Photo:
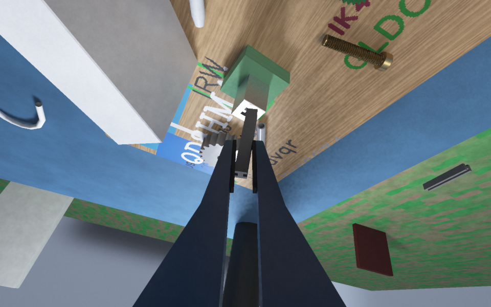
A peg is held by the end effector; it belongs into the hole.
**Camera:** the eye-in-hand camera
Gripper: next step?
Twist the peg 31.7 deg clockwise, as seen from its tail end. Shift the peg 3.0 mm to the left and 6.1 mm away from the viewer. Then slide it straight in.
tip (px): (252, 112)
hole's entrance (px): (248, 113)
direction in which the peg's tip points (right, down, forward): [0.15, -0.81, 0.57]
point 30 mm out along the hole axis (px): (241, 144)
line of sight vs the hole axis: 46.0 deg
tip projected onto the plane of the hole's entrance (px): (253, 108)
